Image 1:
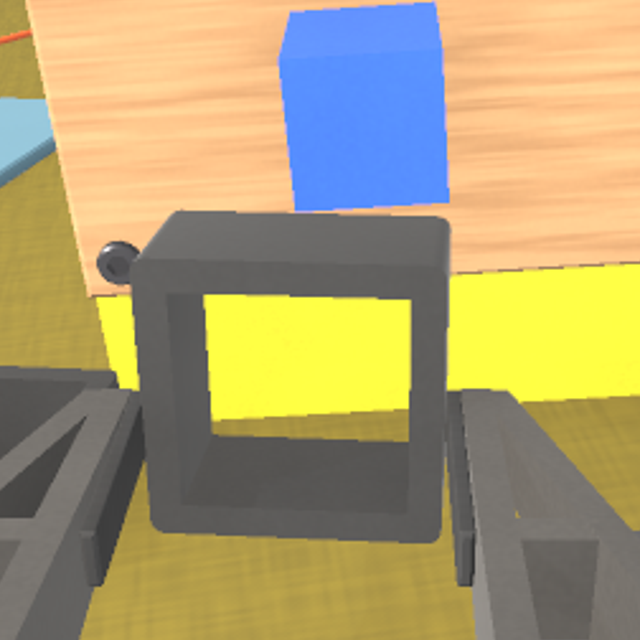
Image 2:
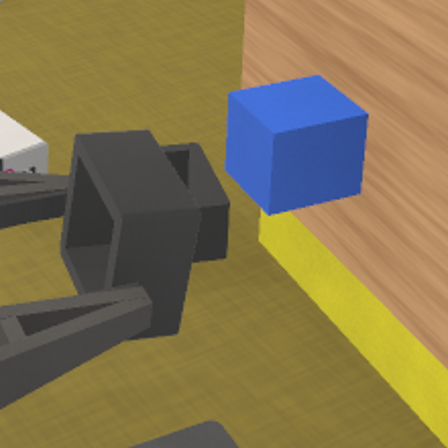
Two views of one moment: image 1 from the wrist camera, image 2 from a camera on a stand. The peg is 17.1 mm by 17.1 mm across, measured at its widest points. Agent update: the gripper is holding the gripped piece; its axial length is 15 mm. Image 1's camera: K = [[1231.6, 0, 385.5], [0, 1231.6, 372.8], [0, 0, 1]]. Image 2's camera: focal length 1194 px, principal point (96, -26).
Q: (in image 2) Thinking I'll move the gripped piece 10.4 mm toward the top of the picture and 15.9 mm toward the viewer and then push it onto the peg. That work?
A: Not yet. Swing the gripped piece's tail end 7° toward the bottom of the picture, pivoting on its leading end. Twist it 4° anticlockwise, as seen from its tail end. Then make that move, and slide it straight on.
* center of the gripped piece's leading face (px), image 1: (311, 344)
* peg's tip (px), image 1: (366, 133)
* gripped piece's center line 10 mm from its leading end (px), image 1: (298, 384)
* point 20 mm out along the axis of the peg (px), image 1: (363, 206)
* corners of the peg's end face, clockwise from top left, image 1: (277, 59), (442, 48), (449, 202), (295, 212)
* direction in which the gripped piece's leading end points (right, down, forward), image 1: [0.07, -0.41, 0.91]
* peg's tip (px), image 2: (248, 152)
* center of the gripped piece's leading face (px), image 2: (162, 229)
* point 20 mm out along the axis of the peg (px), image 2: (149, 173)
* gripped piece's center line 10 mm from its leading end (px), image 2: (114, 233)
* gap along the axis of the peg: 13.8 mm
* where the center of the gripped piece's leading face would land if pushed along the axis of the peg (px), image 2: (226, 214)
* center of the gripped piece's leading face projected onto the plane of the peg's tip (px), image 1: (317, 285)
